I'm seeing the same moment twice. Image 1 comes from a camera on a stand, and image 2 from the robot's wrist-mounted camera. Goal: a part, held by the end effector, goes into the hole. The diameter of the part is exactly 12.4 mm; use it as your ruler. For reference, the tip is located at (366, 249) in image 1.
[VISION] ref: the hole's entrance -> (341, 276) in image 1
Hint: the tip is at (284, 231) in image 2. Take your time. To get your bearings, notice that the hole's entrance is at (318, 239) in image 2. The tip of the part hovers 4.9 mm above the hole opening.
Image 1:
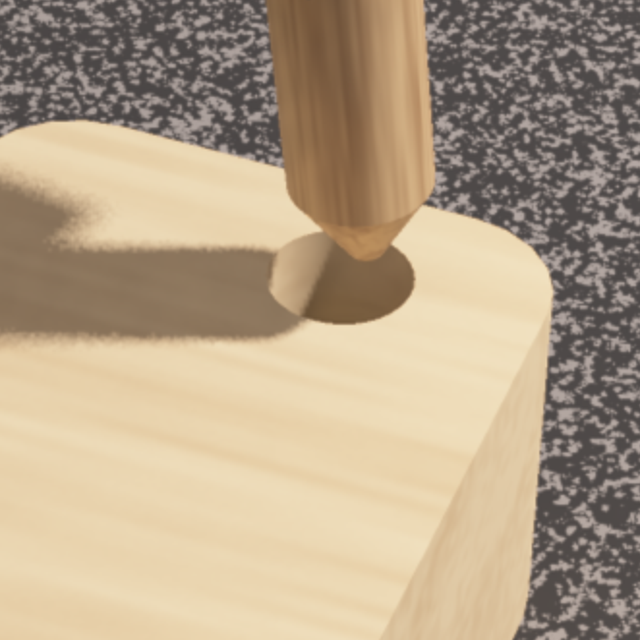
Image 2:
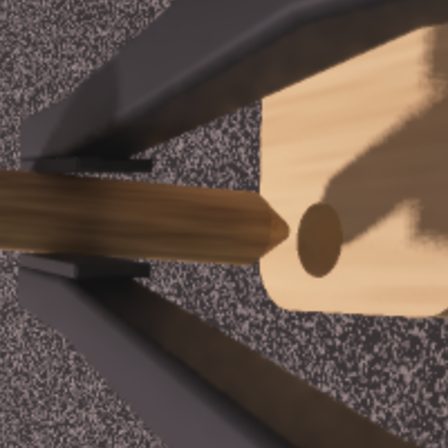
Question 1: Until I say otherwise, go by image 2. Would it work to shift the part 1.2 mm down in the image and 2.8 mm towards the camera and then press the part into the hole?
Not yet. Swing the part's rear end 2° down in the image and 5° away from the camera, pivoting on its tip. Then make that move, and slide it straight in.
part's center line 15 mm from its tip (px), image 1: (354, 106)
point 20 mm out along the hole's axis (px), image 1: (345, 88)
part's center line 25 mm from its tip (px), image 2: (157, 221)
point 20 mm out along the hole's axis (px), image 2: (212, 236)
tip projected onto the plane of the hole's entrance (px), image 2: (309, 232)
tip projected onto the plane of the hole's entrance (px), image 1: (365, 293)

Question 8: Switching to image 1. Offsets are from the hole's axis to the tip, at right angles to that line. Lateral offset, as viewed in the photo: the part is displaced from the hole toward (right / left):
Right
